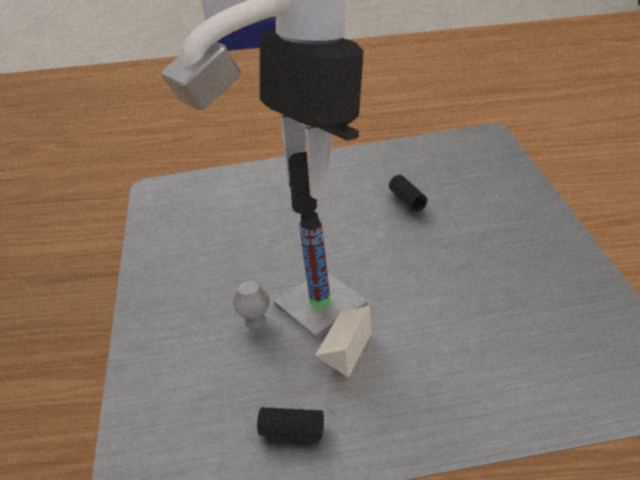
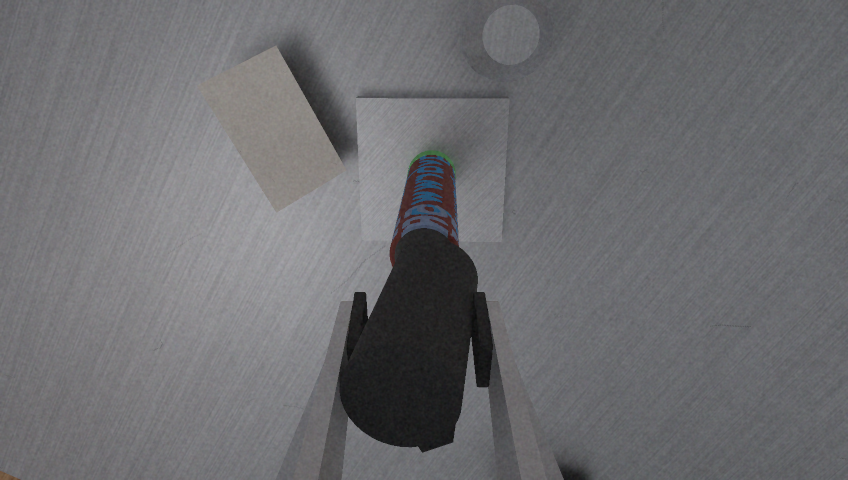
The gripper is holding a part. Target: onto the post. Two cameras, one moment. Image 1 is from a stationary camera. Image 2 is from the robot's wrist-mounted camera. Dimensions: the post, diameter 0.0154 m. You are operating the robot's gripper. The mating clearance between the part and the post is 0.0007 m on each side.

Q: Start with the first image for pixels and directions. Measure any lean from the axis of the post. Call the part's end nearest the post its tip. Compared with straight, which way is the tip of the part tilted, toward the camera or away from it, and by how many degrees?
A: Away from the camera, 5.2°
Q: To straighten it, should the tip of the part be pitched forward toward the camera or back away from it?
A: The tip should be pitched forward toward the camera.
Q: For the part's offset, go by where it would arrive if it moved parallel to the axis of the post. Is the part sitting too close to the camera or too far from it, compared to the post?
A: Too far
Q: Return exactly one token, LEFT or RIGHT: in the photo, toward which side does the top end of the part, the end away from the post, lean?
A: RIGHT
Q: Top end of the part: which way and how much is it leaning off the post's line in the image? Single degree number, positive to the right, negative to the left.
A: 3.5°
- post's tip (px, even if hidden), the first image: (308, 210)
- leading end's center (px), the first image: (304, 206)
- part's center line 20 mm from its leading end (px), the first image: (303, 185)
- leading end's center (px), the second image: (435, 278)
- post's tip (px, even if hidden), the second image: (422, 277)
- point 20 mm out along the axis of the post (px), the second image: (418, 320)
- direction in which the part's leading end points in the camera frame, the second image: [0.15, -0.37, 0.92]
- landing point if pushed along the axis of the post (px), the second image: (435, 273)
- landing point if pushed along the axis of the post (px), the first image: (304, 209)
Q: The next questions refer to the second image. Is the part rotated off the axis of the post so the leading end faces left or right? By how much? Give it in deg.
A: 6.2 deg right
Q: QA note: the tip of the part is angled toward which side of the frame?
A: Right
